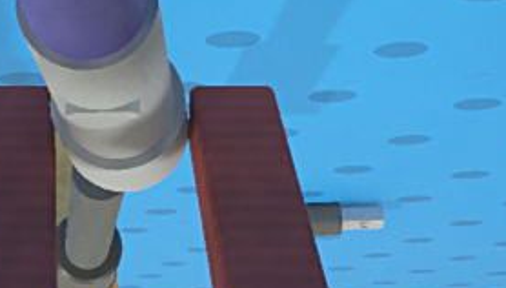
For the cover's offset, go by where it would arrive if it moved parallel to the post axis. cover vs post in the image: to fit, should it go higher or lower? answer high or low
high
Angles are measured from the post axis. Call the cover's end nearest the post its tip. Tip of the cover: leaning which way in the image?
Right
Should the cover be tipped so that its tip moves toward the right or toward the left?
Its tip should move toward the left.
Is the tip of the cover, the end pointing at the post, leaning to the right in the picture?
Yes
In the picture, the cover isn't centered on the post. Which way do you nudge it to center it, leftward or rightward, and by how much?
Leftward, 1.5 mm
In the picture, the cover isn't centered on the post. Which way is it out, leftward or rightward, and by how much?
Rightward, 1.5 mm
